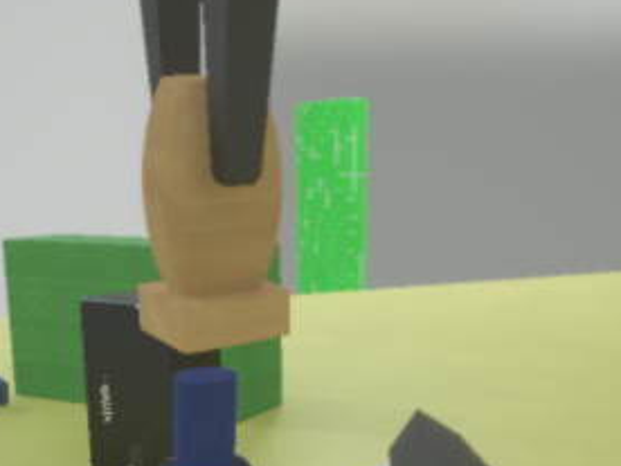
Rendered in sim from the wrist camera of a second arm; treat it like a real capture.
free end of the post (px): [206, 375]
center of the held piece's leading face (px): [215, 331]
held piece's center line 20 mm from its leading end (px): [213, 235]
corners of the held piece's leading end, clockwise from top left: [137, 327], [241, 311], [292, 335], [185, 355]
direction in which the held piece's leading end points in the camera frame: [-0.03, 0.93, 0.38]
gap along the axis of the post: 11 mm
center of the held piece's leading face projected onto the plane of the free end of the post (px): [214, 382]
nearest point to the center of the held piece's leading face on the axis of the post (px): [207, 325]
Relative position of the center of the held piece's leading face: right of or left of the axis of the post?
right
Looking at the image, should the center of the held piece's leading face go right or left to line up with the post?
left
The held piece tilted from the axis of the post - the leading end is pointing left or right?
right
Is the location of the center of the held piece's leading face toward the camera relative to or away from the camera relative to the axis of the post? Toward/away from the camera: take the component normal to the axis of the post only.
toward
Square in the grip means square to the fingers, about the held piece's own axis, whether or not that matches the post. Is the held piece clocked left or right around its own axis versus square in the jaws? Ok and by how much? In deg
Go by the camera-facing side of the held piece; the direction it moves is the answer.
right, 10°
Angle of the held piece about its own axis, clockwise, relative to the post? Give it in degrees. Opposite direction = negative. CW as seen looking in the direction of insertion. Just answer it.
-10
